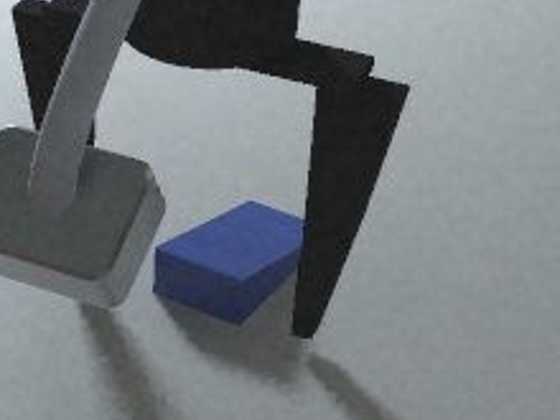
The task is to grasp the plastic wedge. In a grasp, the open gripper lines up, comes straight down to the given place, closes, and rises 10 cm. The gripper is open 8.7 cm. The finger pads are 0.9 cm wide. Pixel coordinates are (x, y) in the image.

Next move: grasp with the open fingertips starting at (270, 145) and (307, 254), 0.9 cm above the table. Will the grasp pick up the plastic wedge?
No
